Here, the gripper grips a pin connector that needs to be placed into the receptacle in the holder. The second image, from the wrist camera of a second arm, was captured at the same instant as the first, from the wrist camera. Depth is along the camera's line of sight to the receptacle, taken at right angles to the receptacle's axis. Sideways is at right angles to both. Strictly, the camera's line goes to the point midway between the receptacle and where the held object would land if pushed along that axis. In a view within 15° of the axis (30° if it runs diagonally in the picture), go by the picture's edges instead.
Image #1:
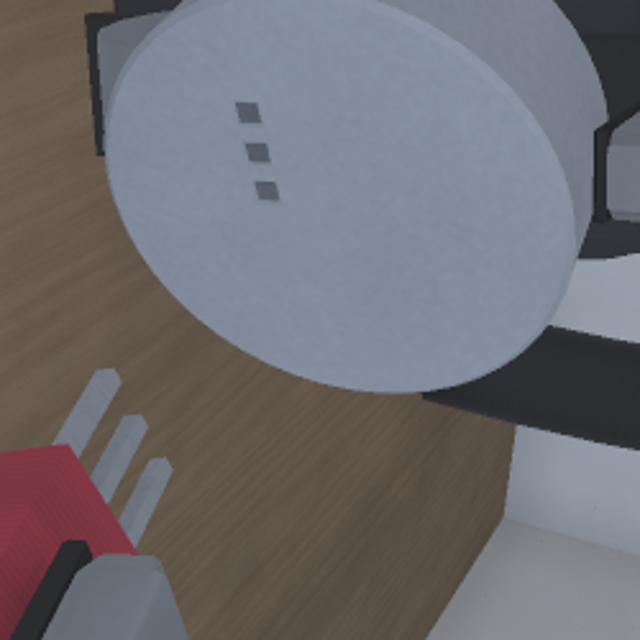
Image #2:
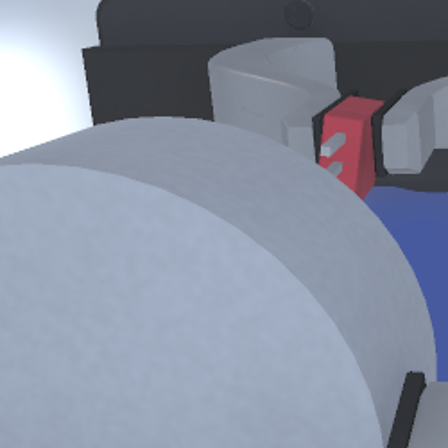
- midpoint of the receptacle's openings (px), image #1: [256, 154]
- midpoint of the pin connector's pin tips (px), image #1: [136, 421]
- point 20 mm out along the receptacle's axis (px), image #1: [140, 306]
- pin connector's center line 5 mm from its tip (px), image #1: [103, 482]
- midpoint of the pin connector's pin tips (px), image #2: [322, 182]
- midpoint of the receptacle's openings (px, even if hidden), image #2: [261, 292]
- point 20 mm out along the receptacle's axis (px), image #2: [340, 219]
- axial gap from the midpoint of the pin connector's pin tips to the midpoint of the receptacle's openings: 31.7 mm
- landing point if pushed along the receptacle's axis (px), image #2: [189, 282]
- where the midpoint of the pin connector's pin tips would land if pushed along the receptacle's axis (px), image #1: [323, 148]

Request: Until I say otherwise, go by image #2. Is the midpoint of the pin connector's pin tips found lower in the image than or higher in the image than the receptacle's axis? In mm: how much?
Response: higher, 4.1 mm

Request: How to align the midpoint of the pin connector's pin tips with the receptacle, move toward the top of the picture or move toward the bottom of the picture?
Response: down

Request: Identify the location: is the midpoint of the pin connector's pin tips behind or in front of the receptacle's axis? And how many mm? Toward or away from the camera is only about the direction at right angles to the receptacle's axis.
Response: behind, 3.8 mm

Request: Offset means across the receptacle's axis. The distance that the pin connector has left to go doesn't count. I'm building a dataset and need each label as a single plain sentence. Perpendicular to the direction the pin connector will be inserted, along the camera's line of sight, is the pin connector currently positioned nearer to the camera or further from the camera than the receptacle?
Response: It is positioned further from the camera.

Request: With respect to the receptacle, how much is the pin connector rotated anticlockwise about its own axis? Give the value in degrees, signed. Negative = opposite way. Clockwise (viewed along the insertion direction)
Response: 10.0

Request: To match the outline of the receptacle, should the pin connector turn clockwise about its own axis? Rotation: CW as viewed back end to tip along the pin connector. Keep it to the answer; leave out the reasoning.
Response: yes

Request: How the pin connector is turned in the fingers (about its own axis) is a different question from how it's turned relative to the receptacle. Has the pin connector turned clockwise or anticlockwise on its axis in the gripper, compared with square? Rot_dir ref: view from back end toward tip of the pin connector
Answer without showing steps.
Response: anticlockwise

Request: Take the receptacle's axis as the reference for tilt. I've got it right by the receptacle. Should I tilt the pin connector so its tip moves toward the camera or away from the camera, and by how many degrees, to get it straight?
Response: Tip away from the camera, 4.4°

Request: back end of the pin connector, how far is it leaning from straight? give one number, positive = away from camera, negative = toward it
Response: +4.4°

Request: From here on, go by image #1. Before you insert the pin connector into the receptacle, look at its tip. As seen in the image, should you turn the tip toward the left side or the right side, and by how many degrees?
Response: The right side, 4.4 degrees

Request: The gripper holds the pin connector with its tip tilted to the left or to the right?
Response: The tip is tilted to the left.
